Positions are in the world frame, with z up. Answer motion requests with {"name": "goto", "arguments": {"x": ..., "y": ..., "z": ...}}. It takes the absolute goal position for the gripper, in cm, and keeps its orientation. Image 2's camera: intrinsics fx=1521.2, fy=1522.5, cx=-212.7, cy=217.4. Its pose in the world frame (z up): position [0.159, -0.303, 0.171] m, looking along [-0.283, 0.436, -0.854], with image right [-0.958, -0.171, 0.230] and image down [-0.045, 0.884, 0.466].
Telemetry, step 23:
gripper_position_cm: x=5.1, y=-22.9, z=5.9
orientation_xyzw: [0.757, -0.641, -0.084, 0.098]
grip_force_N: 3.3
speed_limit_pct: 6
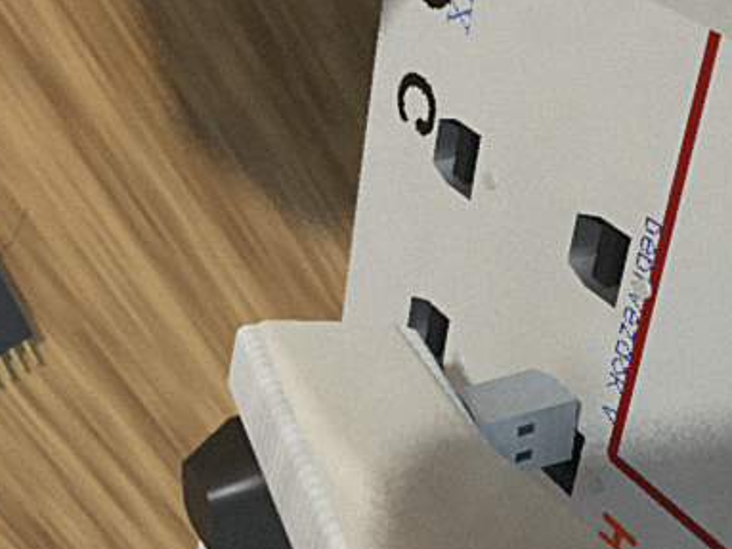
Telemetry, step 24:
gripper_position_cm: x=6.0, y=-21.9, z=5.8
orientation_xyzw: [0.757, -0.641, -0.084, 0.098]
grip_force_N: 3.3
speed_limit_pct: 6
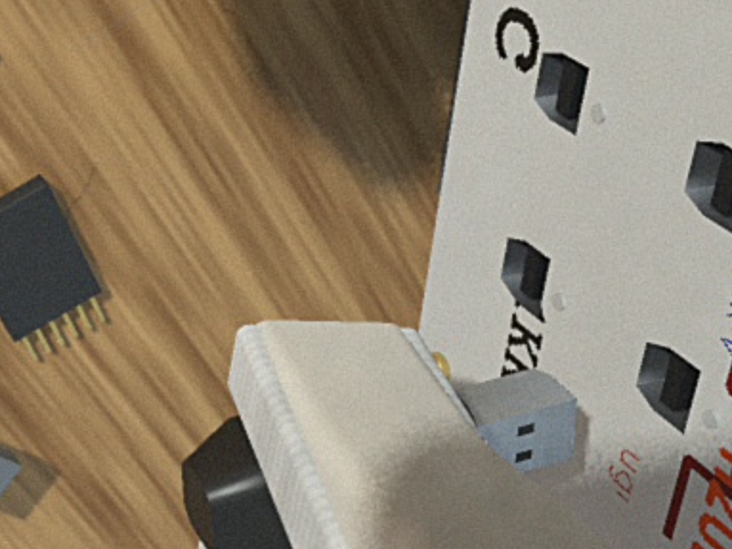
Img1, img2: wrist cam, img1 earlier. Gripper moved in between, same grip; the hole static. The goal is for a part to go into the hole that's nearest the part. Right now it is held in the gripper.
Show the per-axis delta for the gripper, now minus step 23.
x=0.9, y=1.0, z=-0.1
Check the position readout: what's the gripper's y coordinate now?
-21.9
